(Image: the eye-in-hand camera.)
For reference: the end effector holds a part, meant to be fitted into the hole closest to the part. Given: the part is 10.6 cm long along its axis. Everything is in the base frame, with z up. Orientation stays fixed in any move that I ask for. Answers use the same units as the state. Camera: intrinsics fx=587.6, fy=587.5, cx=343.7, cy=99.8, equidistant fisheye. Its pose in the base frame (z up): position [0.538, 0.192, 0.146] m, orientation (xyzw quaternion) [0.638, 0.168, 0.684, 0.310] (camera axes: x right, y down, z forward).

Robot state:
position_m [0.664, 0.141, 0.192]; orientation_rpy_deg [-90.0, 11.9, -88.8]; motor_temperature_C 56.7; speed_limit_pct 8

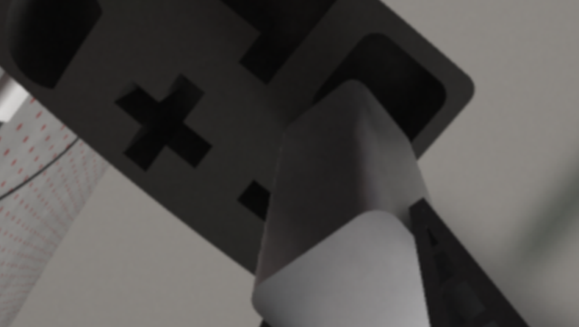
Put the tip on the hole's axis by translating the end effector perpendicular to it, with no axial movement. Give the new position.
[0.664, 0.160, 0.192]

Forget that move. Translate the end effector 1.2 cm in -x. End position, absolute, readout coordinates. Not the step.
[0.652, 0.141, 0.192]
